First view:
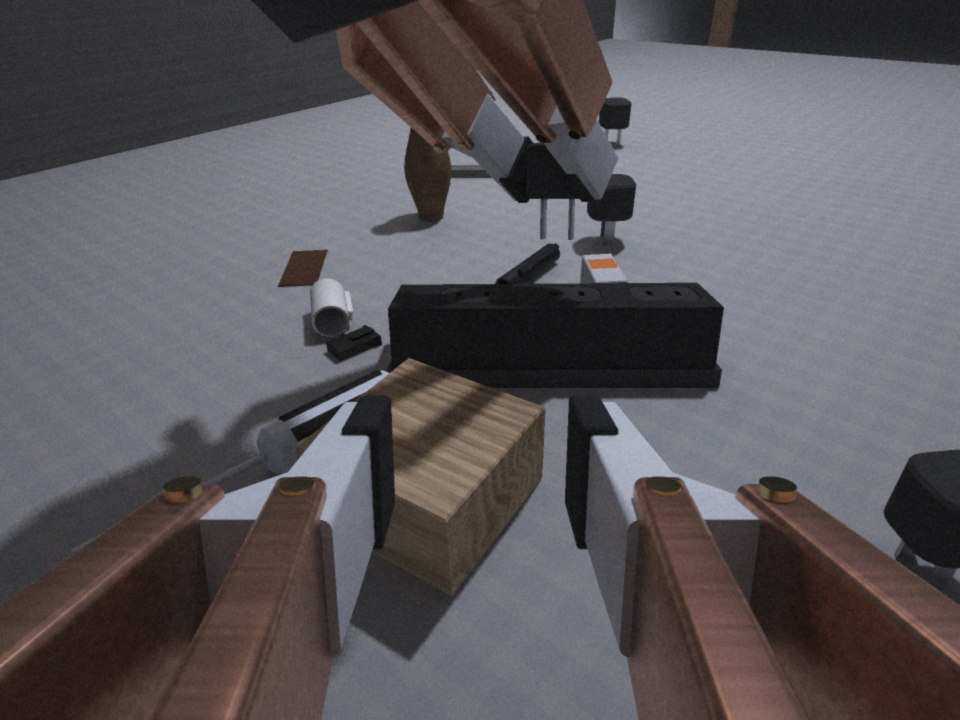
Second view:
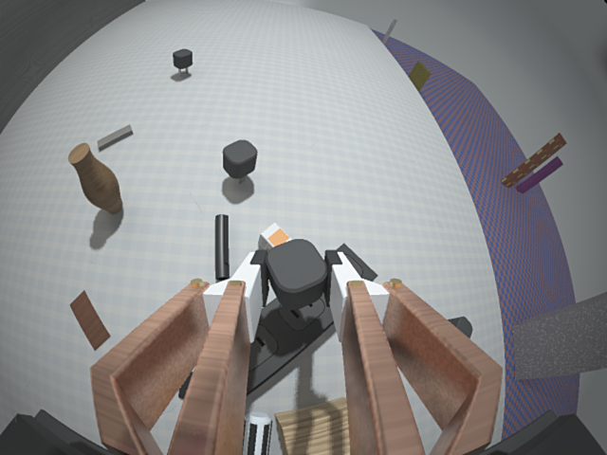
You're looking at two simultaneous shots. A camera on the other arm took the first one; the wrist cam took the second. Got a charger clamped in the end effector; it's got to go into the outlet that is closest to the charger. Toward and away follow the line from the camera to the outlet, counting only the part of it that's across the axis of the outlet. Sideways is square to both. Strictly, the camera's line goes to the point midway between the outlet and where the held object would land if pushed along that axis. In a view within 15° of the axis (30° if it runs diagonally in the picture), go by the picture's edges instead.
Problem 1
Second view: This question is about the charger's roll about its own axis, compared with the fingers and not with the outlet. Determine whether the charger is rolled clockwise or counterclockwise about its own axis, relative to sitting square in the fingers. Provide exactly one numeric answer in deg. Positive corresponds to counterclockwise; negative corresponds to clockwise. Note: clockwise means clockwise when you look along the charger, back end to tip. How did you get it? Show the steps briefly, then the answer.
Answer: Across its tip, its midline runs from (285, 303) to (306, 294)
Square in the fingers, that would run from (284, 298) to (307, 298)
So it's rolled about 26° counterclockwise
Final answer: 26
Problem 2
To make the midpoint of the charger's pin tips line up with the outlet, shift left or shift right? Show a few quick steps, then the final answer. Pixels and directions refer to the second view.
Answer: Tip at (296, 298), outlet at (301, 308)
Gap along the axis ≈ 24.3 mm
Pushed straight in, it lands at (292, 309)
Its miss has a component of 8.1 px left
Scale that way ≈ 1.43 px/mm
Offset = 8.1 / 1.43 = 5.7 mm
Final answer: right
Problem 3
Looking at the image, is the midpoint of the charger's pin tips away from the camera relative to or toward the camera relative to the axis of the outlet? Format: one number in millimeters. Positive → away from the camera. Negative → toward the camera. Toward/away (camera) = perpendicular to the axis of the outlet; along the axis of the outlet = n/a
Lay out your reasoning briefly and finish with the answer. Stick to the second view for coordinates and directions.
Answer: The second view: tip at (296, 298), outlet at (301, 308)
The first view: tip at (556, 239), outlet at (567, 293)
Let g be the gap along the axis, d the offset away from the second view's camera, and s the offset to the right in the second view
s ≈ -5.7 mm
In the second view it looks 3.8 mm out along the axis: 0.29 g + 0.95 d + 0.05 s = 3.8
In the first view it looks 24.2 mm out along the axis: 0.96 g + 0.16 d - 0.23 s = 24.2
Solving: g = 24.4 mm, d = -3.1 mm
Final answer: -3.1
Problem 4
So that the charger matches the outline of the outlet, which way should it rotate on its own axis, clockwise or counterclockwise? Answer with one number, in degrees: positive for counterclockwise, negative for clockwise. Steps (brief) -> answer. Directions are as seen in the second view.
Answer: Across its tip, its midline runs from (285, 303) to (306, 294)
Matched to the outlet, that would run from (287, 305) to (304, 291)
So it's rolled about 16° clockwise
Final answer: 16
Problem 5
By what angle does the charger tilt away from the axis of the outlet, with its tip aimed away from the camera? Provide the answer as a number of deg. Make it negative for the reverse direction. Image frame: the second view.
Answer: -4
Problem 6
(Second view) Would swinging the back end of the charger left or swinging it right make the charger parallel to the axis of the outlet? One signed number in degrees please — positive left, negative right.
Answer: -8
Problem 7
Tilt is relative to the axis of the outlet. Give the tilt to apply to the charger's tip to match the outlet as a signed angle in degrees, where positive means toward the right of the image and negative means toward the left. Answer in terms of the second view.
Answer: -8°
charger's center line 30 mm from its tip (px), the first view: (558, 170)
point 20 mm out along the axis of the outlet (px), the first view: (569, 250)
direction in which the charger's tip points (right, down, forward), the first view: [0.01, 0.97, 0.23]
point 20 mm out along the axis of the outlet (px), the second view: (305, 299)
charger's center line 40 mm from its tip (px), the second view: (296, 262)
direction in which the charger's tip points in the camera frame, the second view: [0.00, 0.64, 0.77]
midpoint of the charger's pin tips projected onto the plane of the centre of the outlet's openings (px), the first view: (555, 291)
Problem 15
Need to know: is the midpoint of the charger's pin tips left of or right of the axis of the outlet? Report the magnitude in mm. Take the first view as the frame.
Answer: left, 5.7 mm
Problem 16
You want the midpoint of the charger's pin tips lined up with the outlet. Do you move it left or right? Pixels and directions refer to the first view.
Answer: right
